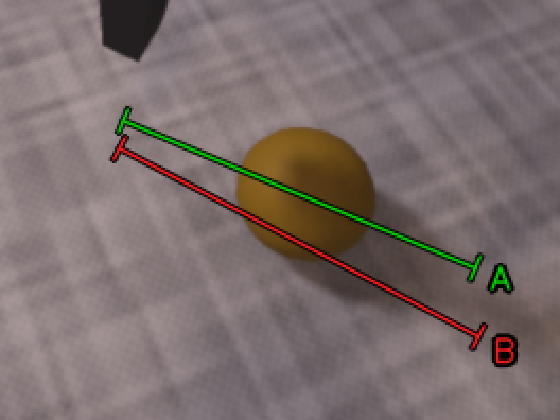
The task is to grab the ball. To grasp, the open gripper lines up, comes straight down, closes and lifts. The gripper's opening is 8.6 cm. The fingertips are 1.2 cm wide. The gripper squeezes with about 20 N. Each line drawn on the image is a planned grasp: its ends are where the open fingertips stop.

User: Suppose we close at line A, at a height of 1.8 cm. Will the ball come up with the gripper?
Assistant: Yes
